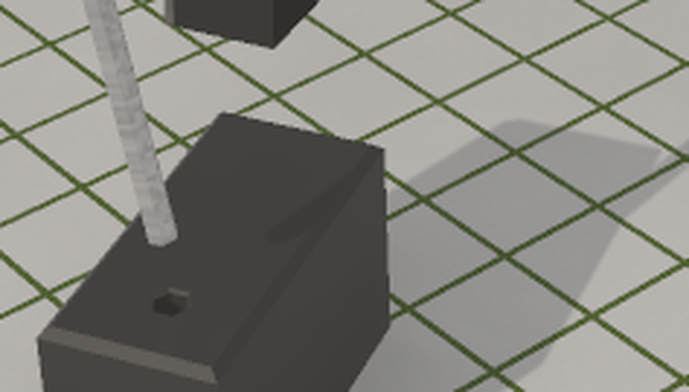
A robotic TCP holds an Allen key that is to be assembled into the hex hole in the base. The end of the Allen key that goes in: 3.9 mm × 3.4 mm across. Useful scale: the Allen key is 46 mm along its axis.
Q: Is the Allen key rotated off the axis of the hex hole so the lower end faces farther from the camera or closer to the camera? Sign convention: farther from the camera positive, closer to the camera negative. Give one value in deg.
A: -7.4
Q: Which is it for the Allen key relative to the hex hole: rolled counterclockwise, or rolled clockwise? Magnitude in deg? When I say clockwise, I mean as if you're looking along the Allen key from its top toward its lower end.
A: Can't tell exactly from this view: probably between 11.0° clockwise and 23.0° counterclockwise. A closer look or another angle would help.
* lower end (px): (163, 238)
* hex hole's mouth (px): (170, 301)
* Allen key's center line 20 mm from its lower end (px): (124, 95)
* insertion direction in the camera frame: [0.03, 0.85, 0.53]
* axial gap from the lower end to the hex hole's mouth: 9.8 mm
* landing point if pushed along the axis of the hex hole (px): (169, 302)
